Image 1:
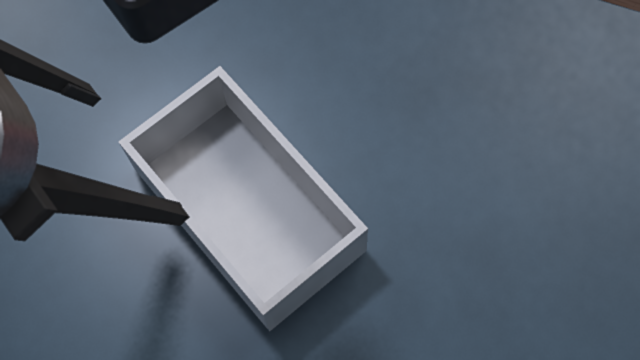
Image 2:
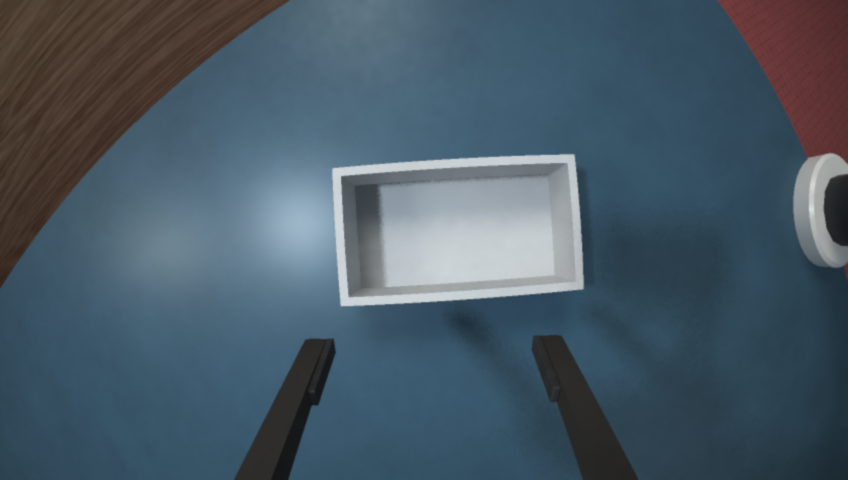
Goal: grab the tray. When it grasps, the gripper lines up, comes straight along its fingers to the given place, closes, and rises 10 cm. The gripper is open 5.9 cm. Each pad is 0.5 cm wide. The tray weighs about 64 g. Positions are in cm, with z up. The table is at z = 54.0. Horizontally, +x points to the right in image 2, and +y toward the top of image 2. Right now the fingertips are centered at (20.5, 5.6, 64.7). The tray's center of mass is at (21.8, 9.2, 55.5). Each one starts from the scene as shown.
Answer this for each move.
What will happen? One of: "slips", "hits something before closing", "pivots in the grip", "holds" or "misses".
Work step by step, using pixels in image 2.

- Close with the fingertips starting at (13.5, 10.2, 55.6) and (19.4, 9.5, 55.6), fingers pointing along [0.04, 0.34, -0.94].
Open fingertips: (301, 211) and (411, 224)
Their height above the table: 1.6 cm
Way in: clear.
The fingers overlap it by 2.5 cm from their tips.
Width at the pads: 0.5 cm
Once gripped, the pads press on it head-on.
Weight: about 64 g
Center of mass: (457, 229)
The pads can hold that.
Answer: holds

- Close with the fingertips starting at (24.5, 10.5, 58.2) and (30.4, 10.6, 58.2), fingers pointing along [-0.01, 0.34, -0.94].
Open fingertips: (520, 199) and (635, 200)
Their height above the table: 4.2 cm
Way in: clear.
Between the pads: nothing. They close 0.3 cm short of it.
Answer: misses
